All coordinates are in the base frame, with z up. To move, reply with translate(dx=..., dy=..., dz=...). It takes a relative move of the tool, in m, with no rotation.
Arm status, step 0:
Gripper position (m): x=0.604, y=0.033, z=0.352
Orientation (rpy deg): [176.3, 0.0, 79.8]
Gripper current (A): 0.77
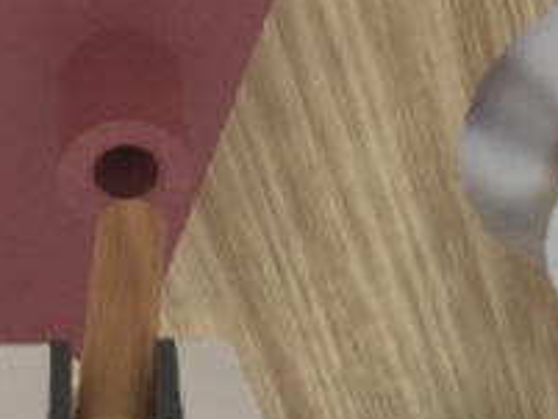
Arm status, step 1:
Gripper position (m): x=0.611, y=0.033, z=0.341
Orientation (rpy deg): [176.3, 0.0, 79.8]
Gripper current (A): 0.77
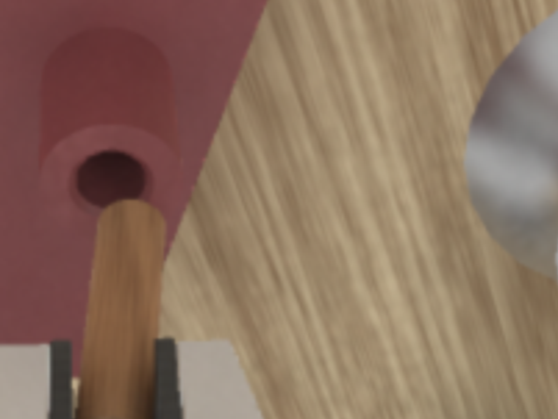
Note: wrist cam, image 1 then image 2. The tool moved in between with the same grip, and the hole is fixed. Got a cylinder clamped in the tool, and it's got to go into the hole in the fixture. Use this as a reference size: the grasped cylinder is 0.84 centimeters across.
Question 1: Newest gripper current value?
0.77 A
